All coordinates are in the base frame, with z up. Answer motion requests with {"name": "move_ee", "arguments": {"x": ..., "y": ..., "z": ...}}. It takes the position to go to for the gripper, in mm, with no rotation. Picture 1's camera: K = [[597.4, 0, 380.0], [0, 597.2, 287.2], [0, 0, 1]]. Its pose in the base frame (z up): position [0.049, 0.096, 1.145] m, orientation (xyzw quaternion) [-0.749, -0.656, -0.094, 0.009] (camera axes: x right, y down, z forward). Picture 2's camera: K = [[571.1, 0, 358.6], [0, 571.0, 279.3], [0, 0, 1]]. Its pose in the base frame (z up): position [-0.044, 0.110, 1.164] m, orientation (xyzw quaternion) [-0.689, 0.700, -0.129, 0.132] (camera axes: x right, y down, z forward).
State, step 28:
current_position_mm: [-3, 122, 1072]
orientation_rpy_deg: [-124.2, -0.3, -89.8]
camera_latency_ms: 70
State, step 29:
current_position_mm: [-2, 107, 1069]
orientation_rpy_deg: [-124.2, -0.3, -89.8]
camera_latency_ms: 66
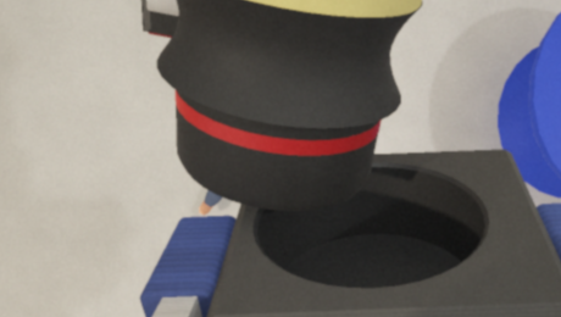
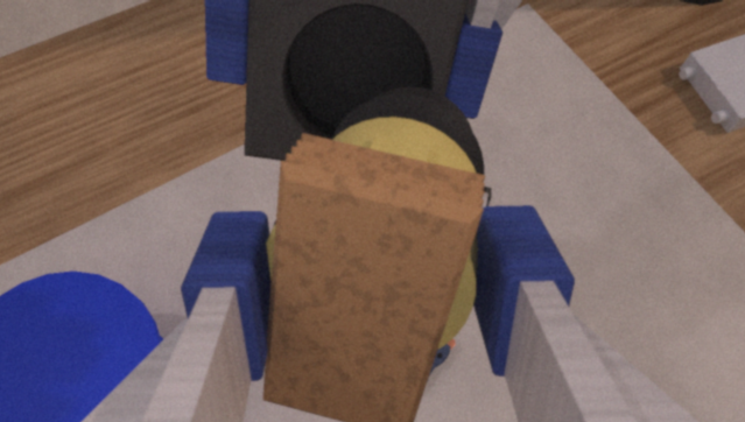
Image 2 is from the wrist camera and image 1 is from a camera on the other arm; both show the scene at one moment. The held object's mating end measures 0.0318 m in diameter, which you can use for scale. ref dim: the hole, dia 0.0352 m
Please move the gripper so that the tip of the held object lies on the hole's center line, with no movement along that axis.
{"name": "move_ee", "arguments": {"x": 6, "y": 120, "z": 1082}}

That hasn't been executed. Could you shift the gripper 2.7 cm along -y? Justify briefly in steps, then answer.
Now at [-2, 107, 1069]
Move by [0, -27, 0]
x: -2 + 0 = -2
y: 107 - 27 = 80
z: 1069 + 0 = 1069
Answer: {"name": "move_ee", "arguments": {"x": -2, "y": 80, "z": 1069}}

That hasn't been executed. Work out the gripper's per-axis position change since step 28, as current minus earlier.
[1, -15, -3]
